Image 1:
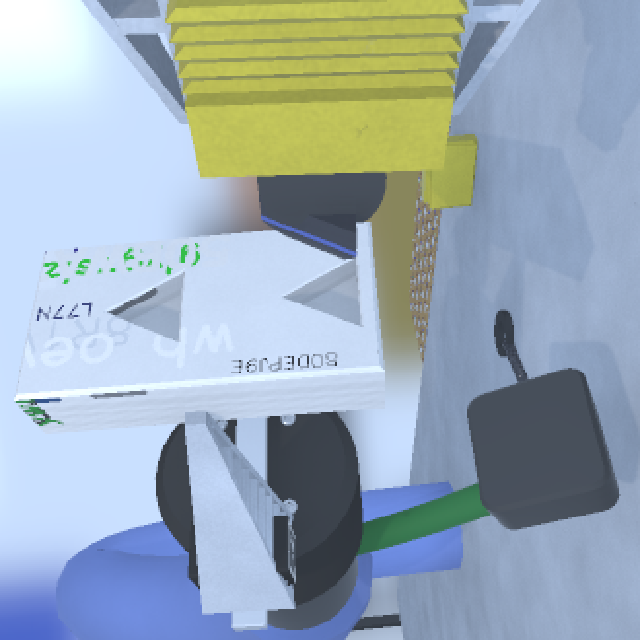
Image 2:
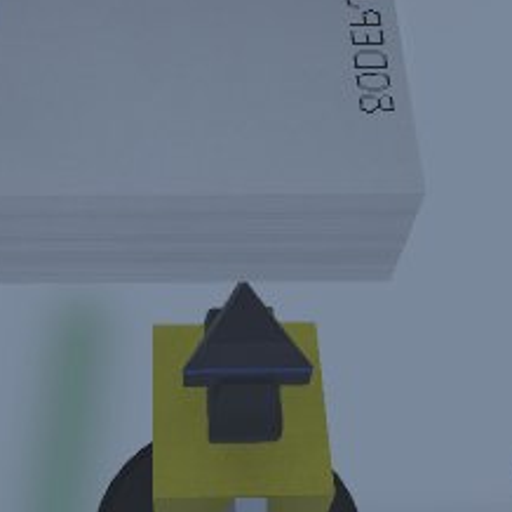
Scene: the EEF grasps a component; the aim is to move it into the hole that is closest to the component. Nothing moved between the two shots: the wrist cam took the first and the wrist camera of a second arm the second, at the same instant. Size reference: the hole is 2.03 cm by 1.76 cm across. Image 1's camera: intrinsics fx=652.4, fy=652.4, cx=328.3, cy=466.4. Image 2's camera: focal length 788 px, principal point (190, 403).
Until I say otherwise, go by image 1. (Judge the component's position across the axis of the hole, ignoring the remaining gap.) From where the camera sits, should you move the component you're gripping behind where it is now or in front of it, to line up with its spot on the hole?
Behind
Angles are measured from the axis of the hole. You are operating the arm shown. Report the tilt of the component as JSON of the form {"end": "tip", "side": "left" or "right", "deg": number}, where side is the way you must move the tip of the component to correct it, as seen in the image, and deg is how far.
{"end": "tip", "side": "right", "deg": 4}
